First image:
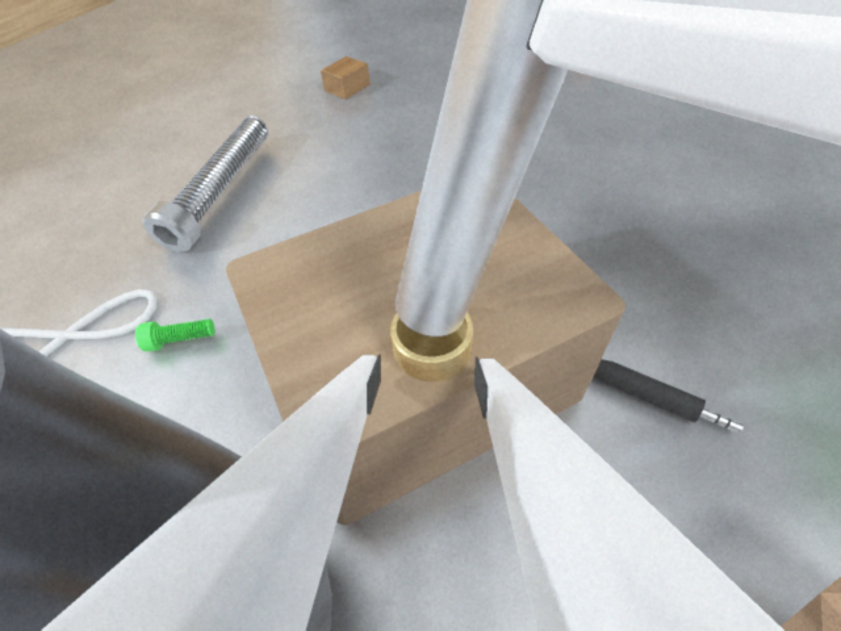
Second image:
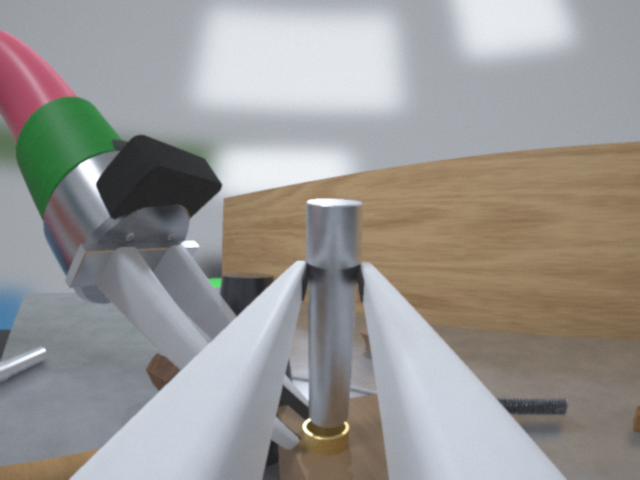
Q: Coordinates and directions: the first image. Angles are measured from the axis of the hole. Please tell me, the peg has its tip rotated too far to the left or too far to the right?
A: Too far to the left.
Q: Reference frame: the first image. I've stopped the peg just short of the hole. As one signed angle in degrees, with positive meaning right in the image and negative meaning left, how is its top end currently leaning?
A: 13.4°
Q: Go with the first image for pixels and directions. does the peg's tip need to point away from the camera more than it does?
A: yes
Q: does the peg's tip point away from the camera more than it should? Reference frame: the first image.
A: no
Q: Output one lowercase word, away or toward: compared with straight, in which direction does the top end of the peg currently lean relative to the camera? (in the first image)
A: away
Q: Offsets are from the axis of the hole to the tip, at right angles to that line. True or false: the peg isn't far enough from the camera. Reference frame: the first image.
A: False
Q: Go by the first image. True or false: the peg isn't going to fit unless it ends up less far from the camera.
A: True
